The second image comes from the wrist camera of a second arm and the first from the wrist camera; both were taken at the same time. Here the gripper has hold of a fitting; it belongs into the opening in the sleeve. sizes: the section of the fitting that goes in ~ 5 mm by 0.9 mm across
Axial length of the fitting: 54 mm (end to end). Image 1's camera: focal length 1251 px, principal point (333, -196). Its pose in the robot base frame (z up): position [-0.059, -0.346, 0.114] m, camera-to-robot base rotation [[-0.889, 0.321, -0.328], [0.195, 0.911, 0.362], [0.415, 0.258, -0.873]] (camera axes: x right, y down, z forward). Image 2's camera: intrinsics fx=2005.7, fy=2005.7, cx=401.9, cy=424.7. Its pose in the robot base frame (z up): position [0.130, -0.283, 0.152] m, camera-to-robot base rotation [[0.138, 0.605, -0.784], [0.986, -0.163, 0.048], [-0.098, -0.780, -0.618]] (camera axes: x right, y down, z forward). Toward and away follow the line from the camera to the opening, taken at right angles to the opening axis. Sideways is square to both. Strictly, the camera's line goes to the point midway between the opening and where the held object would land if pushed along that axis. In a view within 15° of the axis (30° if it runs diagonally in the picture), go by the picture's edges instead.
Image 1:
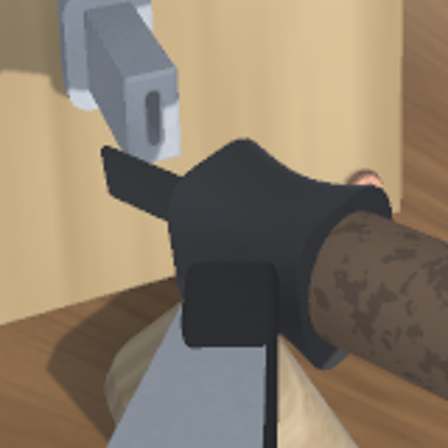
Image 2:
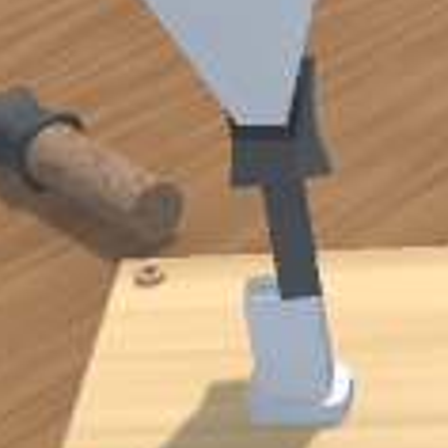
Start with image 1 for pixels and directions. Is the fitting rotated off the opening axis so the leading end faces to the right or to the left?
Left
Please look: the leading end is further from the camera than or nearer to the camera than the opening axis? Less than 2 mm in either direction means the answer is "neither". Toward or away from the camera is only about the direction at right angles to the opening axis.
neither
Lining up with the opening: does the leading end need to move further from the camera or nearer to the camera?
Nearer
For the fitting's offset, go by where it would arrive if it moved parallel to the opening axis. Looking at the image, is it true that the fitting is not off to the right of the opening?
Yes
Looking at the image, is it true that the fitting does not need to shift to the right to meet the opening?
No
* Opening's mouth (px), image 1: (154, 119)
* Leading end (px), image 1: (108, 170)
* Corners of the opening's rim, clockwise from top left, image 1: (146, 94), (159, 91), (162, 144), (149, 147)
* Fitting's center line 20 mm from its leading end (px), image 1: (274, 243)
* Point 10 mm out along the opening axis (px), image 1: (189, 177)
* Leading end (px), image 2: (301, 297)
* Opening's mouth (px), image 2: (281, 284)
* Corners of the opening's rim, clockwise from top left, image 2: (260, 282), (303, 280), (302, 286), (258, 288)
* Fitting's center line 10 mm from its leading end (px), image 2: (287, 214)
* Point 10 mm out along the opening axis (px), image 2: (269, 214)
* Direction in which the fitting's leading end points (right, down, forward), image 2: [0.15, 0.96, 0.22]
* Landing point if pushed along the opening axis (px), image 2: (302, 306)
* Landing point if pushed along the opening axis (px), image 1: (104, 163)
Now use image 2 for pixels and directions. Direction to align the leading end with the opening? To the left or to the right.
Left
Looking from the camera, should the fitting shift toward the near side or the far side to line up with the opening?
Far side
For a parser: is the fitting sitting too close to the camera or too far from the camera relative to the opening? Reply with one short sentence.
It is too close to the camera.
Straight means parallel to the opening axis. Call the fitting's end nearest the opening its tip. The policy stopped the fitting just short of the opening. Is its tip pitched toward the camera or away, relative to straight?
Its tip is pitched toward the camera.
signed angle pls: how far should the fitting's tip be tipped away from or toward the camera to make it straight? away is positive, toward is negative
+26°
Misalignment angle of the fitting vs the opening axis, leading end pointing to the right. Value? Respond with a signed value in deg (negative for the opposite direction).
0
